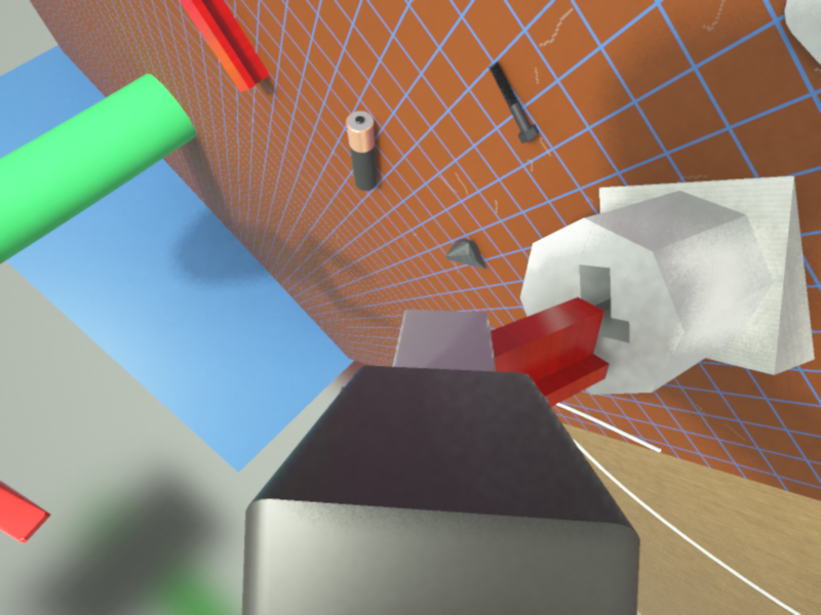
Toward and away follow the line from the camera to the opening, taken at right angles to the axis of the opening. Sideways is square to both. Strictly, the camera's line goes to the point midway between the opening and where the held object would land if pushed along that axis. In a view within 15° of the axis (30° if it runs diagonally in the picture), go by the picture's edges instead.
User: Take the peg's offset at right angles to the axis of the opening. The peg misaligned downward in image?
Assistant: Yes
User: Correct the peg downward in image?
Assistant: No
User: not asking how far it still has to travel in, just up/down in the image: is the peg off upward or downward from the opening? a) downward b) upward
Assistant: a
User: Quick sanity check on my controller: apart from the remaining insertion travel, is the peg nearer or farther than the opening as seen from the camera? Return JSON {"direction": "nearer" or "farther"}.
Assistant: {"direction": "farther"}
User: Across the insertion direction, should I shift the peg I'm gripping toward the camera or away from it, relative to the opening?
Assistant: I should shift it toward the camera.
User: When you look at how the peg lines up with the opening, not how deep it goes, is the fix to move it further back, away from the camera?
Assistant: No
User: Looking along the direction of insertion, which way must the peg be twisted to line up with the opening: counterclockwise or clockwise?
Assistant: counterclockwise
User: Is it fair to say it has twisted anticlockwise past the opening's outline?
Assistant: No
